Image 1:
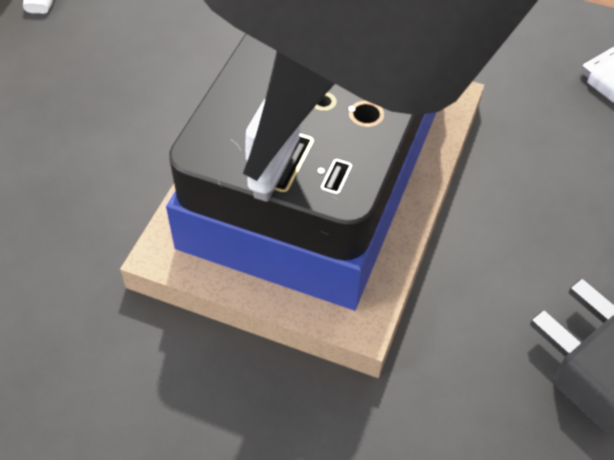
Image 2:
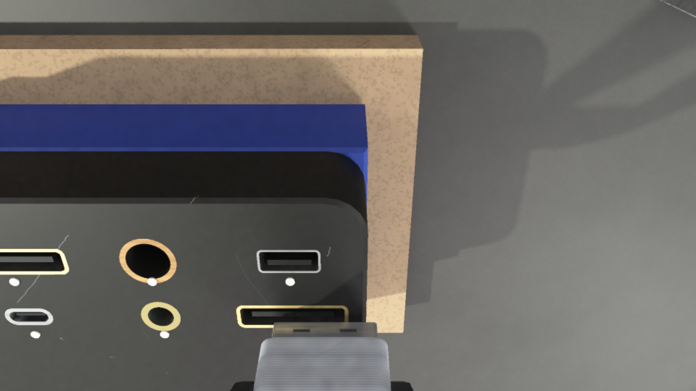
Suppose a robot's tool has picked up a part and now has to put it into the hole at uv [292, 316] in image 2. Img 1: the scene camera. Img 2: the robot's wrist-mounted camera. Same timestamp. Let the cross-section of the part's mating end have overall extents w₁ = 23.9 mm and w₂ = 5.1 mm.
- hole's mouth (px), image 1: (291, 162)
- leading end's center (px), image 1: (274, 173)
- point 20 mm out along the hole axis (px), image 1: (291, 120)
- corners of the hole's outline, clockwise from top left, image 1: (297, 134), (311, 139), (285, 190), (269, 185)
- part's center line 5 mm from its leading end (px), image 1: (274, 163)
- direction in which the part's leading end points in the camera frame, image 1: [-0.02, 0.58, 0.81]
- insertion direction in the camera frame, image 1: [-0.02, 0.58, 0.81]
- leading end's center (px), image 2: (325, 329)
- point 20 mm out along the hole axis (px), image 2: (284, 385)
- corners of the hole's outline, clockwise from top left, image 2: (239, 307), (344, 307), (344, 324), (241, 325)
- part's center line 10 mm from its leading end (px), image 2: (323, 362)
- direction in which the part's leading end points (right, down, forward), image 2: [0.00, -0.52, 0.86]
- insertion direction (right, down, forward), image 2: [0.00, -0.52, 0.85]
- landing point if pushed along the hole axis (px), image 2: (325, 325)
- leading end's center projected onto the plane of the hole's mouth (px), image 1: (274, 176)

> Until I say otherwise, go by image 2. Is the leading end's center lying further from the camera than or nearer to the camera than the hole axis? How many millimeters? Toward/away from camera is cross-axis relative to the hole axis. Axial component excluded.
further, 2.1 mm

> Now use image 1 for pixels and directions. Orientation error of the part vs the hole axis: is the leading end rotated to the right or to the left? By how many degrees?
0°
